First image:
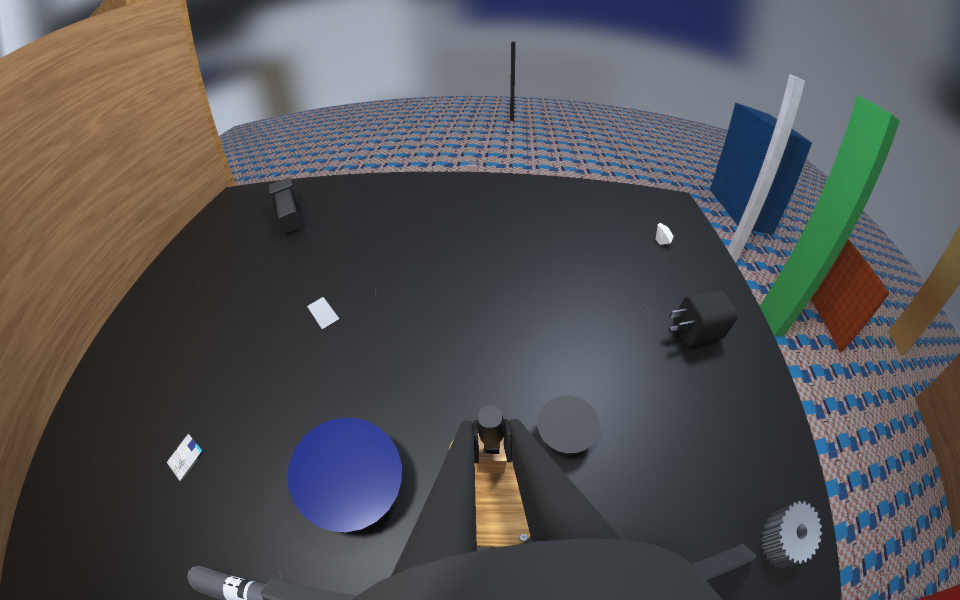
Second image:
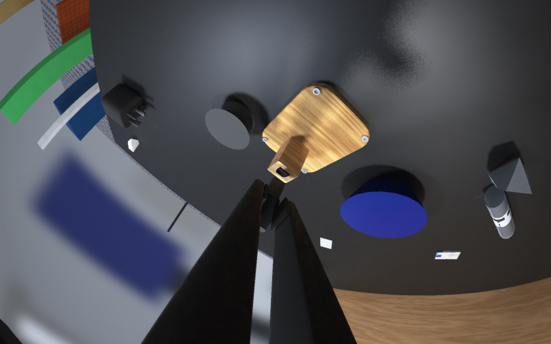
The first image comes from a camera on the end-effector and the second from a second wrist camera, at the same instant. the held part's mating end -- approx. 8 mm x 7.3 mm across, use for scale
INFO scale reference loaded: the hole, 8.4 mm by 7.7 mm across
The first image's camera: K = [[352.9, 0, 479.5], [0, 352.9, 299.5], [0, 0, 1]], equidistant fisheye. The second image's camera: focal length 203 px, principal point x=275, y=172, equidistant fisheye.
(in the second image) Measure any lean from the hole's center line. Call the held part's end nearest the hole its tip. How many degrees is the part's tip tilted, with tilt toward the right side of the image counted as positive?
-2°

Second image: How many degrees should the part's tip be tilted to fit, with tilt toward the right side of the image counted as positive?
2°
